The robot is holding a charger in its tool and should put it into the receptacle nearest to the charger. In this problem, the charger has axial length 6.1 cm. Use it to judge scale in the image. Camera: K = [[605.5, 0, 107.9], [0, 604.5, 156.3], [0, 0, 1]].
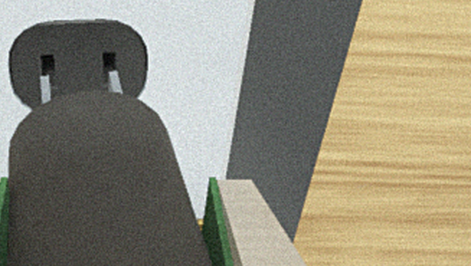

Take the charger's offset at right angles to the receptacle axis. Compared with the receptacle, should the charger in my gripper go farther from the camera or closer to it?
It should go farther from the camera.

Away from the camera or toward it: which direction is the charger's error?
Toward the camera.

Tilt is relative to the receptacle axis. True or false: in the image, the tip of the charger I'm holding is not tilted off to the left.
False
